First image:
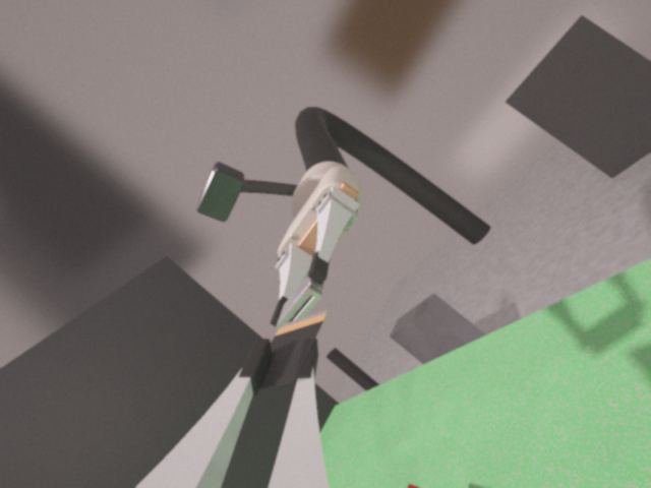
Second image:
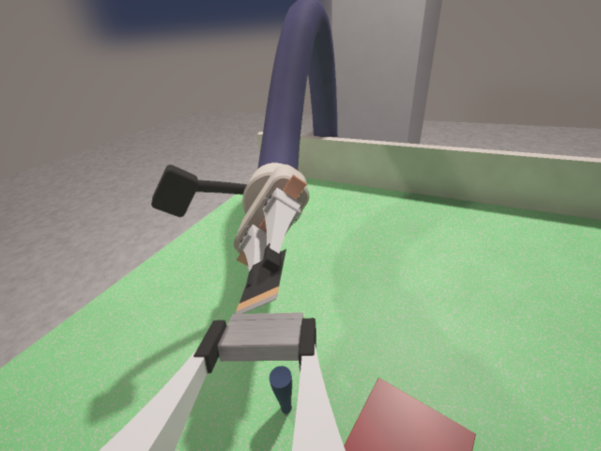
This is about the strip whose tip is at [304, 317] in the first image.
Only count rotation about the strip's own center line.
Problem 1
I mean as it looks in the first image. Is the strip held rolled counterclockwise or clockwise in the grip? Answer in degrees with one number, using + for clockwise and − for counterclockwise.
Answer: -24
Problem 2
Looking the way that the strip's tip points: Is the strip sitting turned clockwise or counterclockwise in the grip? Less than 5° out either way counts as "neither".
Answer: Counterclockwise
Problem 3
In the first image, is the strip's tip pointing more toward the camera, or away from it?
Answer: Away
